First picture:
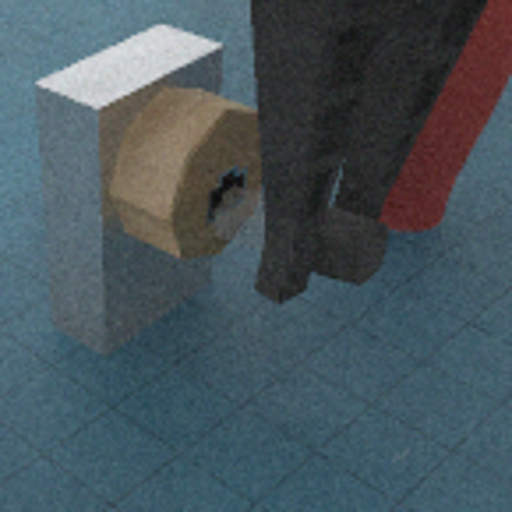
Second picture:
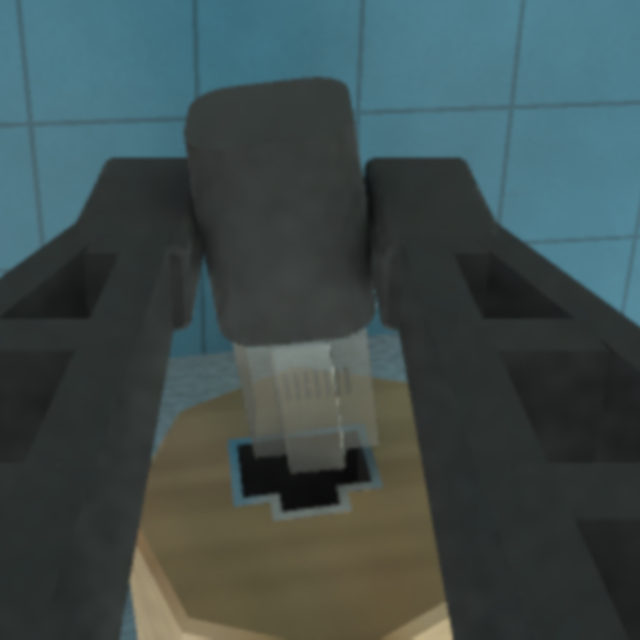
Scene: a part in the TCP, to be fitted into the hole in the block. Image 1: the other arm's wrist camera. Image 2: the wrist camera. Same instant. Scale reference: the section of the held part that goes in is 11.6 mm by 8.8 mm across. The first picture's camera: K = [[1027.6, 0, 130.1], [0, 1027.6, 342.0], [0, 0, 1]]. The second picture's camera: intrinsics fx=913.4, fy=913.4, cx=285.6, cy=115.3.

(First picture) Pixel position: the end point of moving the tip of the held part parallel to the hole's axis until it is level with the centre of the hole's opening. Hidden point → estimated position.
[221, 209]
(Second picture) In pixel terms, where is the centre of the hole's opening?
[302, 463]
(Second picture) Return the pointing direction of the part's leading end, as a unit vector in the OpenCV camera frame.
[0.12, 0.88, 0.45]
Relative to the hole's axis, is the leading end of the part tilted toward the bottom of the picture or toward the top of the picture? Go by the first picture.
down
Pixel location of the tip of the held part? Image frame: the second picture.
[315, 426]
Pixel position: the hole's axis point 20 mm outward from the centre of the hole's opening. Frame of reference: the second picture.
[294, 281]
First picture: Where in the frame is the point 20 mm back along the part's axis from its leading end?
[309, 236]
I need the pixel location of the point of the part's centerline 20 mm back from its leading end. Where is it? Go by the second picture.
[290, 257]
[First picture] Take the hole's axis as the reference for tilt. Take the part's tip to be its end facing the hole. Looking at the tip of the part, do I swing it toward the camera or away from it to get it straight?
Away
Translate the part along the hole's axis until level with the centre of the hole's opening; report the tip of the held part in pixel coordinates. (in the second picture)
[316, 441]
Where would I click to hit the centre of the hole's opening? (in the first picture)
[226, 196]
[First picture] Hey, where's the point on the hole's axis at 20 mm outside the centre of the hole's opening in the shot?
[303, 229]
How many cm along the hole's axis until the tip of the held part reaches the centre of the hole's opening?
0.18 cm
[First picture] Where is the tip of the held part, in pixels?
[227, 212]
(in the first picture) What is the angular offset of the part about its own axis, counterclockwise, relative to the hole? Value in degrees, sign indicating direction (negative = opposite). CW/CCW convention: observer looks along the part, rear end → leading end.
-7
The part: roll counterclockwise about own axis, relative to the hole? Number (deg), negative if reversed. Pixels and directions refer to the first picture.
-7
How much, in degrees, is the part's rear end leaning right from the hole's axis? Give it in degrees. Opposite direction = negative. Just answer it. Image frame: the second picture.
-5
